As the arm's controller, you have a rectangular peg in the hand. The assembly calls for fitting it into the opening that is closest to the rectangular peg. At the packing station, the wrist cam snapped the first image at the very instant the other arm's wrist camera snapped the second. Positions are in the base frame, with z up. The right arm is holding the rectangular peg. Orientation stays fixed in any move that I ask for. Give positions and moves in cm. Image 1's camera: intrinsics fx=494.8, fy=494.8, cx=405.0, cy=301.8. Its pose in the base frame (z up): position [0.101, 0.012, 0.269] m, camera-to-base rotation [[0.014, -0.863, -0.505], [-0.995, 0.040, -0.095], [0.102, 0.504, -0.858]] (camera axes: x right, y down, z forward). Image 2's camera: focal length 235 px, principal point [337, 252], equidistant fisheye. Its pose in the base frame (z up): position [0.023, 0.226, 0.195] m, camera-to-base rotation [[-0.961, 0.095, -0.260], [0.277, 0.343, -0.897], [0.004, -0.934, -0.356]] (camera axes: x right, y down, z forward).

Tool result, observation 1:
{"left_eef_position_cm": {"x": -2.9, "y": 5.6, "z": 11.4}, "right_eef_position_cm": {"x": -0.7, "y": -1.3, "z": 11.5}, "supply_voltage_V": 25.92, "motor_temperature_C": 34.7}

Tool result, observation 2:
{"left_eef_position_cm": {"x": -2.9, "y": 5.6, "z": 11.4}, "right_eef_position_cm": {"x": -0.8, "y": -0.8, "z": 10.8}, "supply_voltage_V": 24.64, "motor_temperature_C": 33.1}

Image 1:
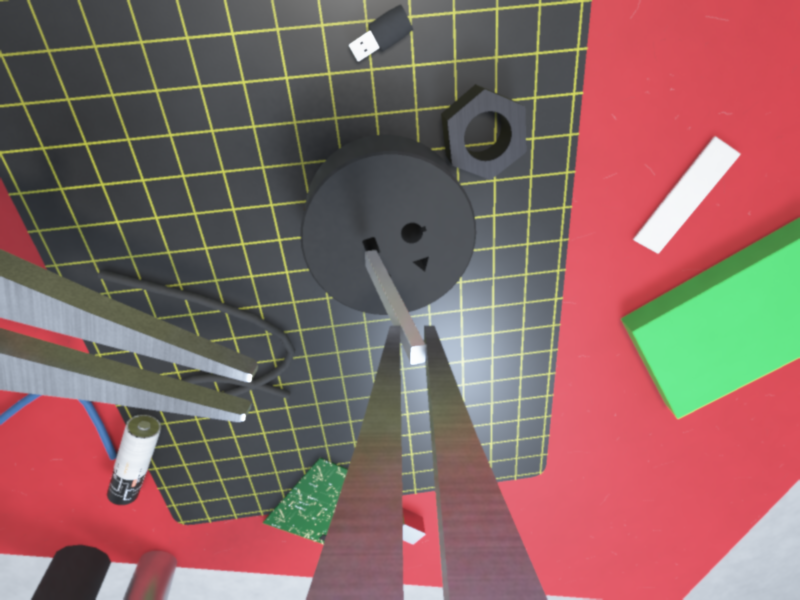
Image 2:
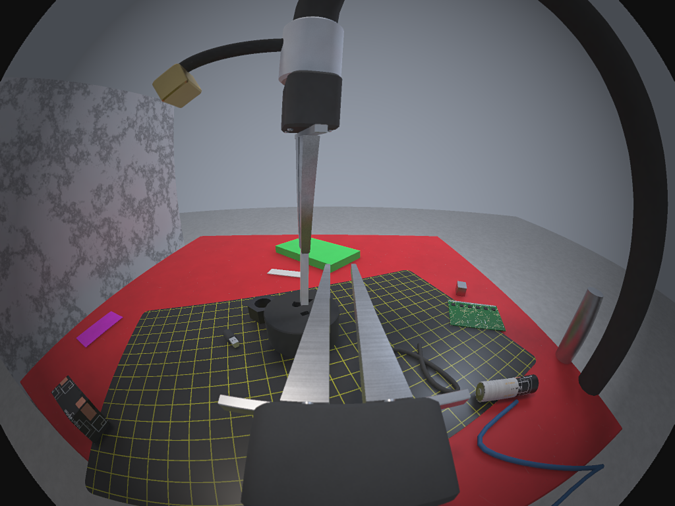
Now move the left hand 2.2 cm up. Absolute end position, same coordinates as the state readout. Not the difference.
{"x": -2.9, "y": 5.6, "z": 13.6}
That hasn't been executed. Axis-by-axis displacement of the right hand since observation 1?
{"x": -0.1, "y": 0.5, "z": -0.7}
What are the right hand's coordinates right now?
{"x": -0.8, "y": -0.8, "z": 10.8}
